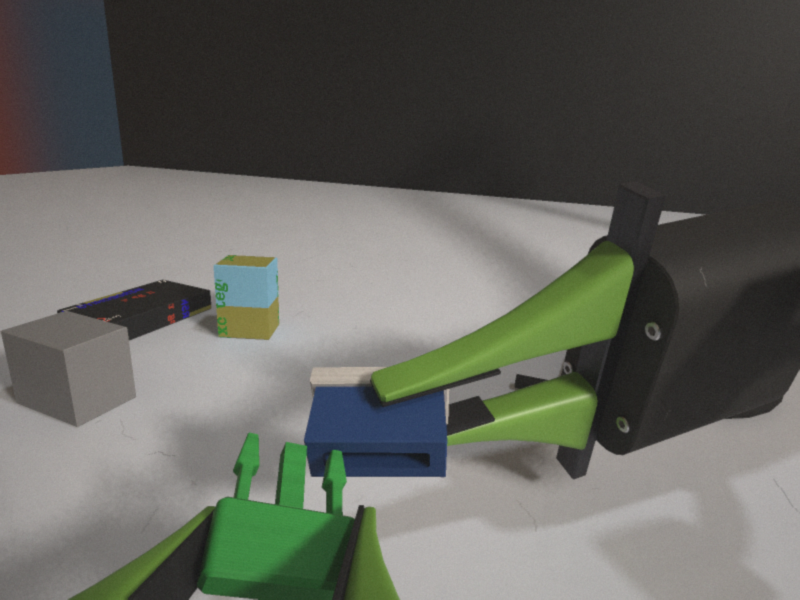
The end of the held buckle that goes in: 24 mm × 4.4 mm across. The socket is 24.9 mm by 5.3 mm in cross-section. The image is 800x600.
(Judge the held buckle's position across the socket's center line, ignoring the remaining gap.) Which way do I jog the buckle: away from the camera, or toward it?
away
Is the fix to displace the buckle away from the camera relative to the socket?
Yes
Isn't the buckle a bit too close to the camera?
Yes
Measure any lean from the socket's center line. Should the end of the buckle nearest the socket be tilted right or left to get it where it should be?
right
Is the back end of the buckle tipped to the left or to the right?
right
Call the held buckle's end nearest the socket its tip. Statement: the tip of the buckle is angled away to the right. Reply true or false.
false
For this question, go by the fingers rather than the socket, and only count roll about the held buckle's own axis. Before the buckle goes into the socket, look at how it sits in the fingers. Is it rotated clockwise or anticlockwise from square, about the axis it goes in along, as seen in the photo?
It's rotated clockwise from square.
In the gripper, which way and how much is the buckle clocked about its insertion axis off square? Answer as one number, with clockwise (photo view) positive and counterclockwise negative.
25°
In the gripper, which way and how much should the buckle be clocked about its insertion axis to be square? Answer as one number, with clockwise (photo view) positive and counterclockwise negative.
-25°
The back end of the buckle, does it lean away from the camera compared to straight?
No
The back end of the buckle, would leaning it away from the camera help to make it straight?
Yes
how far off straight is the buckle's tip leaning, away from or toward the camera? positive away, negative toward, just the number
+2°
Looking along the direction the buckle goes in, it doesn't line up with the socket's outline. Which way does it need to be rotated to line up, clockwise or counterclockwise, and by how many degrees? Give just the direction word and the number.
counterclockwise 25
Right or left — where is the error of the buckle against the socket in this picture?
Left
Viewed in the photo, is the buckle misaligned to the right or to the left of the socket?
Left
